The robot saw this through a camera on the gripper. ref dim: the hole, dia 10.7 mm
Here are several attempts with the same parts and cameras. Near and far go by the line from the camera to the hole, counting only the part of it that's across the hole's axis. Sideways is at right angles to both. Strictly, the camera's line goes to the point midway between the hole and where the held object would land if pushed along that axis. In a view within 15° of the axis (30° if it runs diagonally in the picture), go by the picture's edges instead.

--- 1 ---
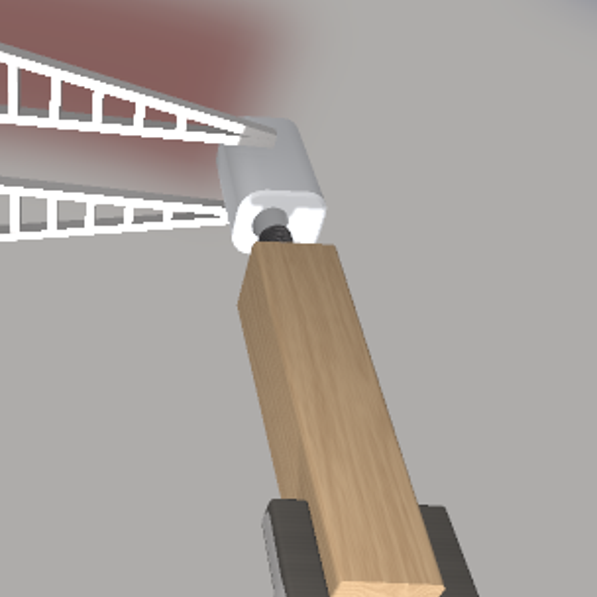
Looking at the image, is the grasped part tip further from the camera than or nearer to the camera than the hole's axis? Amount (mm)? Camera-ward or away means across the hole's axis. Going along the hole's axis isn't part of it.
0.0 mm
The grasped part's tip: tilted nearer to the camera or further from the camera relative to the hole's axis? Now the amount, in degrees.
0.0°
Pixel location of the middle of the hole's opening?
x=270, y=223
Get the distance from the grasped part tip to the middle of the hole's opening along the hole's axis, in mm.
8.2 mm

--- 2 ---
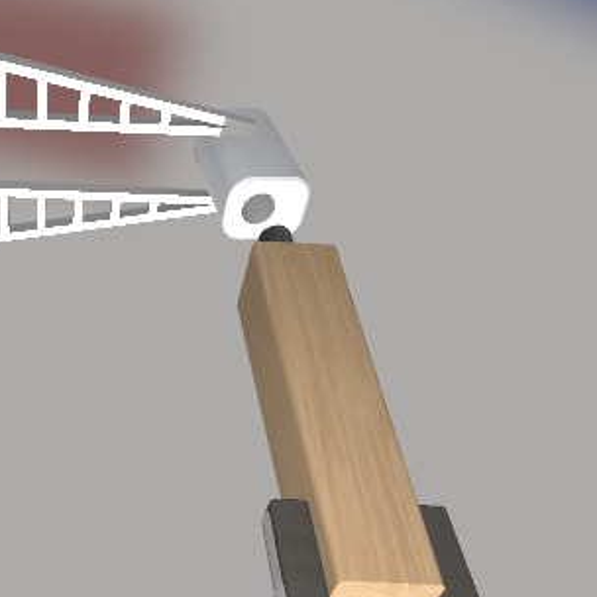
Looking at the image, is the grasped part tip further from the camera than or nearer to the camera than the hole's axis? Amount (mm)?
Nearer, 3.9 mm
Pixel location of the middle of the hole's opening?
x=258, y=208
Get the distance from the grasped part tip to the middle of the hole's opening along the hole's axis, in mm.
22.4 mm

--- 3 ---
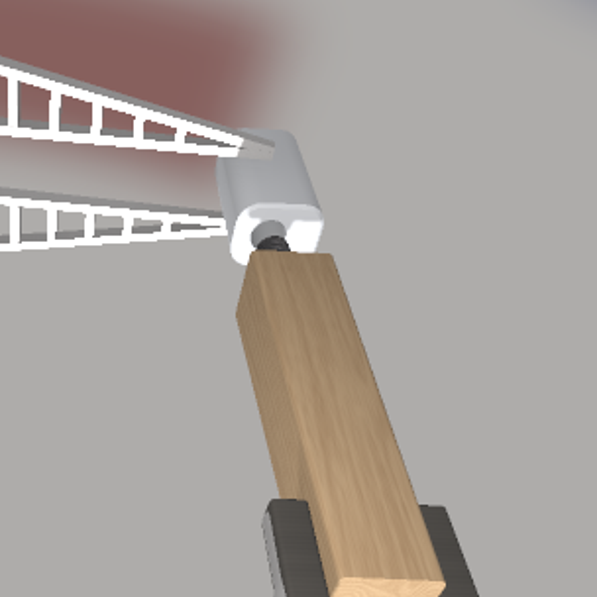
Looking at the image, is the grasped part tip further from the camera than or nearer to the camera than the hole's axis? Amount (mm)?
Further, 0.3 mm
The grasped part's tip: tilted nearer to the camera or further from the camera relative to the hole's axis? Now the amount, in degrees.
Further, 1.8°
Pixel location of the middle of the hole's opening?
x=268, y=236
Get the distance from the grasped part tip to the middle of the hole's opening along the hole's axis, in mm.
6.9 mm

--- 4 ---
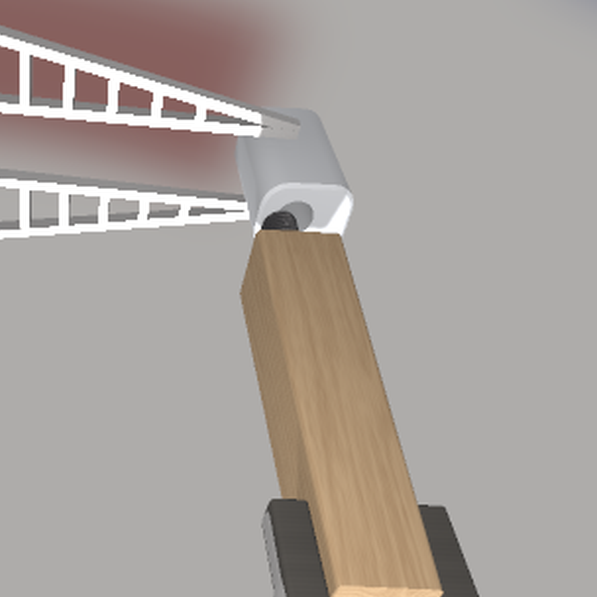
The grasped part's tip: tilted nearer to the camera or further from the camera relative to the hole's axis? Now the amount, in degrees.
Nearer, 2.3°
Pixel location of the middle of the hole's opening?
x=294, y=218
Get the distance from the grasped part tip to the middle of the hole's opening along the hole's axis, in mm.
0.4 mm

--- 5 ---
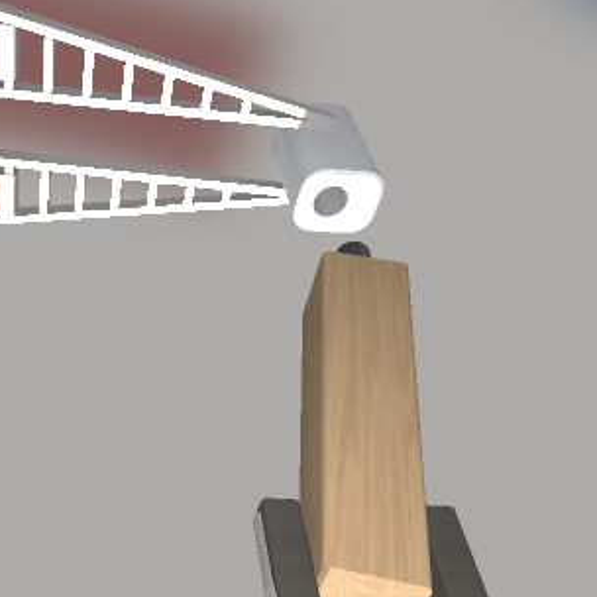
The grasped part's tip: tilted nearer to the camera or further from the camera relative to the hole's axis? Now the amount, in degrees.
Further, 7.9°
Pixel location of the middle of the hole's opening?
x=330, y=201
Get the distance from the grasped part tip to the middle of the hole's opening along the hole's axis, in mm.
29.9 mm

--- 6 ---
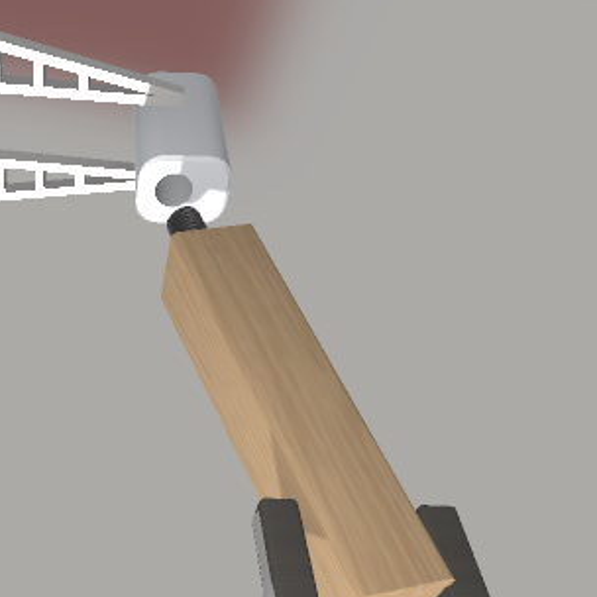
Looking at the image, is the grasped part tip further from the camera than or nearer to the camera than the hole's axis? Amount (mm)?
Further, 4.6 mm
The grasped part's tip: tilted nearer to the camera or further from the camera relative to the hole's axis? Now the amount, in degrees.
Nearer, 3.6°
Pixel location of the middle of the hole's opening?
x=173, y=190
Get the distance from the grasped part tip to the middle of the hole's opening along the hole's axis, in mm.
8.0 mm

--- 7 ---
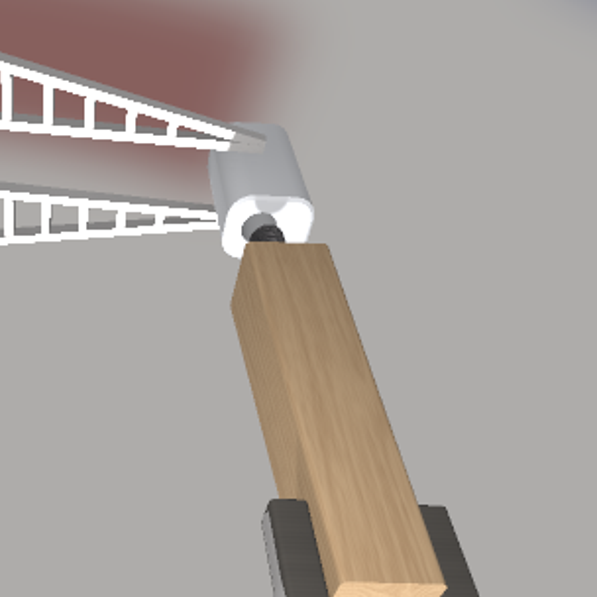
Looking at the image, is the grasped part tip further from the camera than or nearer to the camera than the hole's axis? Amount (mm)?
Nearer, 2.9 mm
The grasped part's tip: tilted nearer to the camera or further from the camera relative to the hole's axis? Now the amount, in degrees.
Nearer, 0.6°
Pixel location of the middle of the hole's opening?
x=259, y=228
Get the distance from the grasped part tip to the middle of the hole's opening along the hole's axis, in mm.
10.4 mm

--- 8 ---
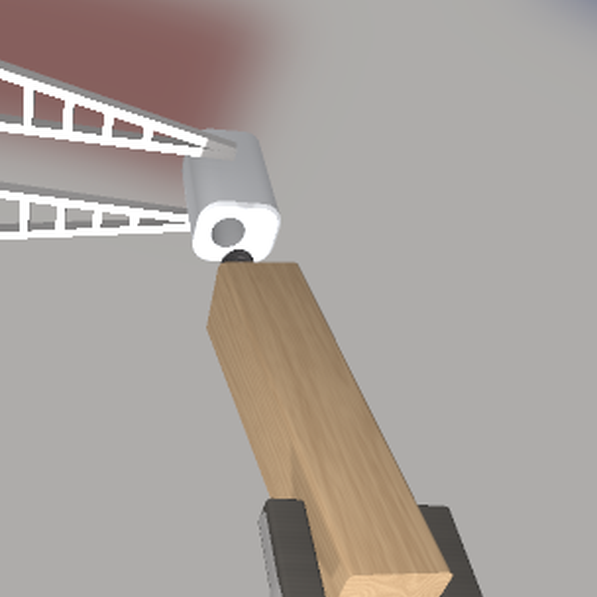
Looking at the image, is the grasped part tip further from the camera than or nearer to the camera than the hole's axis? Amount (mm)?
Nearer, 1.4 mm
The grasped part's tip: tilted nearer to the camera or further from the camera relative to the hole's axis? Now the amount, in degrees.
Further, 2.9°
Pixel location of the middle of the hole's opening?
x=228, y=232
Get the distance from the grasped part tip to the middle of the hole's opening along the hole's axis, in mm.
18.6 mm
